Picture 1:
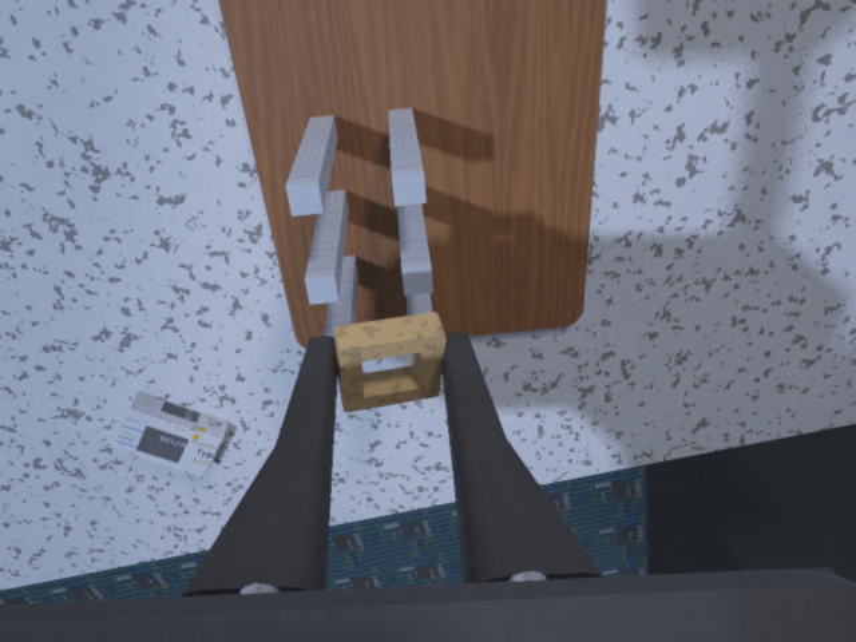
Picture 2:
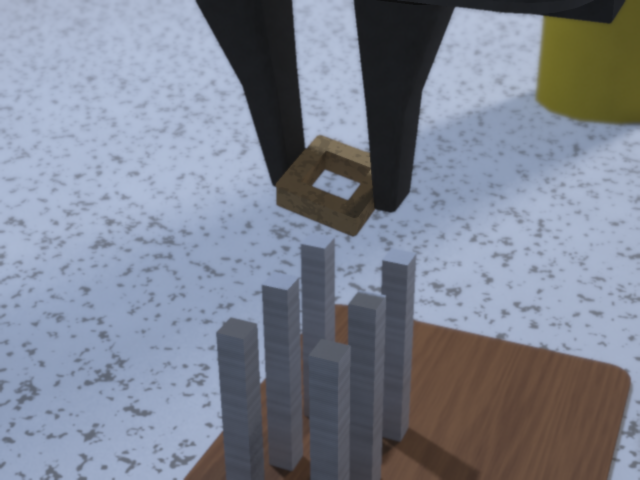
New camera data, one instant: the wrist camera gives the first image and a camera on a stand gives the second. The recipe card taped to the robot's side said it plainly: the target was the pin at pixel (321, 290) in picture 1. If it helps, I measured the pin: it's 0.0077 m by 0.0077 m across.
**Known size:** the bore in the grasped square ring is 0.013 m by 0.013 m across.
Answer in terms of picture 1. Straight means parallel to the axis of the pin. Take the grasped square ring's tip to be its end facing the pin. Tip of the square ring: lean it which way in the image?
Right
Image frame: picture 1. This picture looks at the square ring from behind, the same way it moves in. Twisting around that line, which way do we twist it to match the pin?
Counterclockwise.
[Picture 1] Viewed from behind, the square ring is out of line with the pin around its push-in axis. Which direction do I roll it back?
Counterclockwise
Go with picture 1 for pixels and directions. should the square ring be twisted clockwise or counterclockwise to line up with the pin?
counterclockwise
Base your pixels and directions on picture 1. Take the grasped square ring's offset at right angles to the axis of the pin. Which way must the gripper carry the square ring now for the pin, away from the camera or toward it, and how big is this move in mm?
Away from the camera, 2.4 mm.
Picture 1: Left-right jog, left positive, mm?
16.5 mm
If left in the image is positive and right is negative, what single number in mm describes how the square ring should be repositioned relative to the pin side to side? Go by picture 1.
+16.5 mm
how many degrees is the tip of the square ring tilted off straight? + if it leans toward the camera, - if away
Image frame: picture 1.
+15°
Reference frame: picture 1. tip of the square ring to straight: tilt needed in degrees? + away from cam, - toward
+15°
